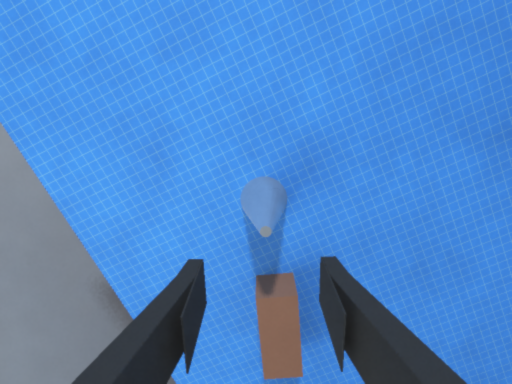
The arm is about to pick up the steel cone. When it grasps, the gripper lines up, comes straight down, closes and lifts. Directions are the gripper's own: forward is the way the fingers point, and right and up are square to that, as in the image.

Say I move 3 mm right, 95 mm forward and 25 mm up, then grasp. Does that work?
No
